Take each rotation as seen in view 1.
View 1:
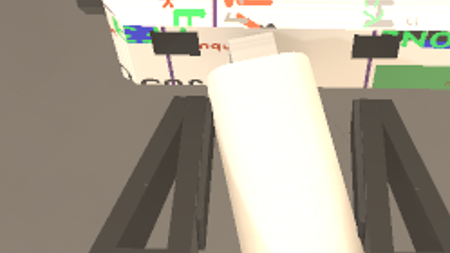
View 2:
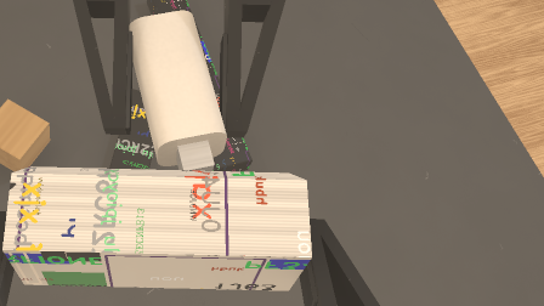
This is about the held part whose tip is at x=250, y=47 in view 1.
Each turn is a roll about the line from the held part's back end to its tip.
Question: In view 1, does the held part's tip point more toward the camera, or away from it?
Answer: Away

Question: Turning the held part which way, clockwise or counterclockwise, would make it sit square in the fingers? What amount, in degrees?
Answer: 0°
